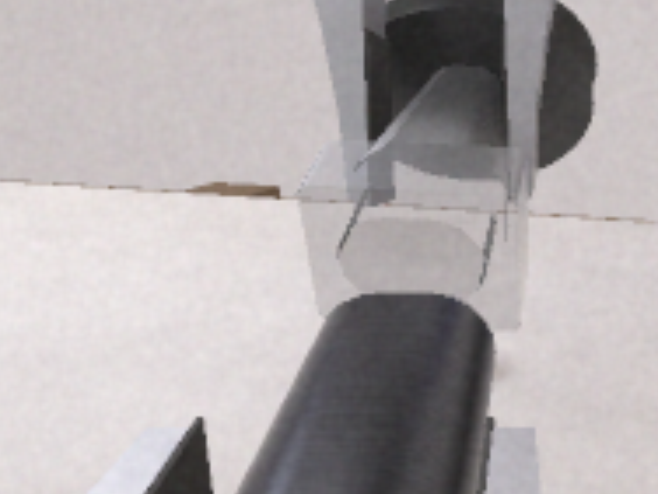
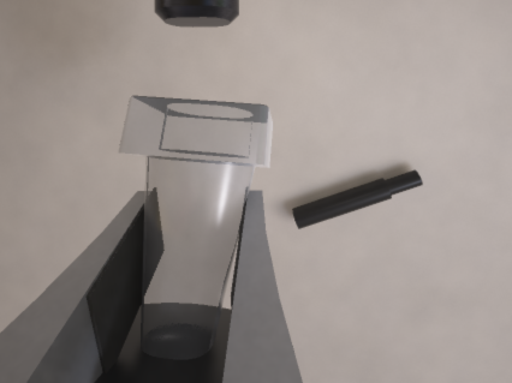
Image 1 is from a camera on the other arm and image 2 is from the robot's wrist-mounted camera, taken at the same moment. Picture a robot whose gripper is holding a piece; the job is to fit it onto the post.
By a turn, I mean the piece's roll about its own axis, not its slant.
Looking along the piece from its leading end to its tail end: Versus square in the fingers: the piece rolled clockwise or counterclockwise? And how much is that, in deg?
Clockwise, 2°
